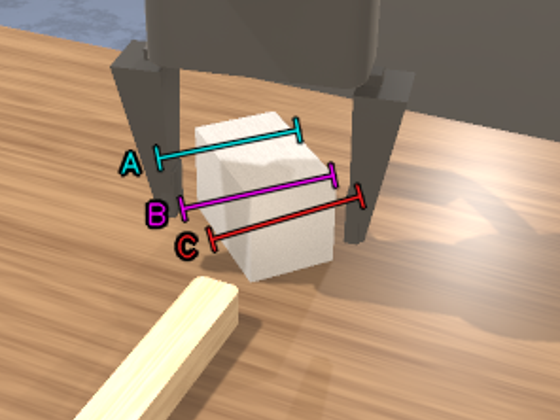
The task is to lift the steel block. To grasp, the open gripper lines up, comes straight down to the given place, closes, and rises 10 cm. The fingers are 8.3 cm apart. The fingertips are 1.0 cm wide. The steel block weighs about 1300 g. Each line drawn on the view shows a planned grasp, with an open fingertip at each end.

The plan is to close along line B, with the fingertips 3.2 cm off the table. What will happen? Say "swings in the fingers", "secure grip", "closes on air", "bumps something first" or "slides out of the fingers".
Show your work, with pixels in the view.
Open fingertips: [182, 208] and [333, 175]
Way in: clear.
The fingers overlap it by 1.8 cm from their tips.
Width at the pads: 4.5 cm
Once gripped, the pads press on it head-on.
Weight: about 1300 g
Center of mass: [262, 193], 0.8 cm horizontally from the middle of where it's gripped
The pads can hold that.
Answer: secure grip
